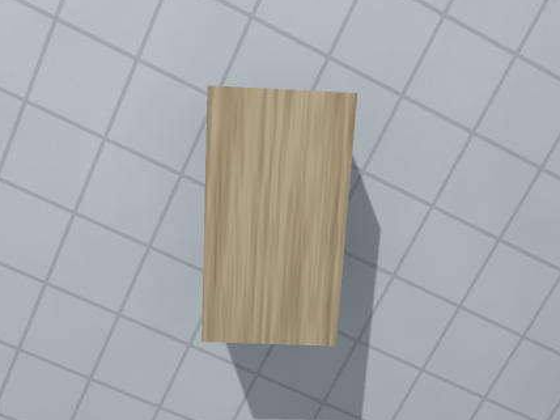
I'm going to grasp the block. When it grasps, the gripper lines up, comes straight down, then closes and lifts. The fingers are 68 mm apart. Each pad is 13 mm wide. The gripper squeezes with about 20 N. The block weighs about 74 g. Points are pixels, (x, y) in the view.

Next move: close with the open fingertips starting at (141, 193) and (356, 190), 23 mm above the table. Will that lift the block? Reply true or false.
true
